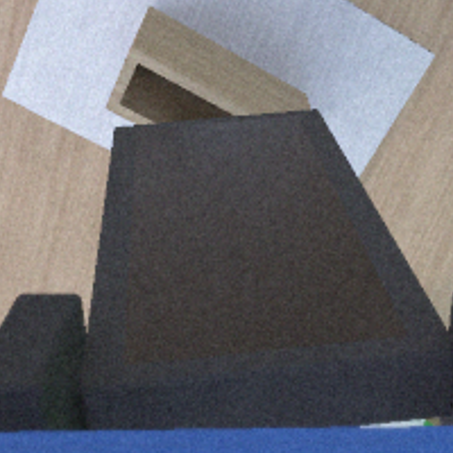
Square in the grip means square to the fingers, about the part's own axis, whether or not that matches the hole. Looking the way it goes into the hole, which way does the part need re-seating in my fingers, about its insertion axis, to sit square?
Clockwise

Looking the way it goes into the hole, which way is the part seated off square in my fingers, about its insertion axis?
Counterclockwise

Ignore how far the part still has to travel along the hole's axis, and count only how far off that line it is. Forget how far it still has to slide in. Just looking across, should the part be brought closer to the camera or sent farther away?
farther away

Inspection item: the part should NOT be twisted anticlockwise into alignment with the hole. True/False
True

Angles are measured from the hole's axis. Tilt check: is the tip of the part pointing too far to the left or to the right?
left

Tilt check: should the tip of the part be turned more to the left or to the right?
right

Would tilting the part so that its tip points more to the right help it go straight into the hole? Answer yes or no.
yes
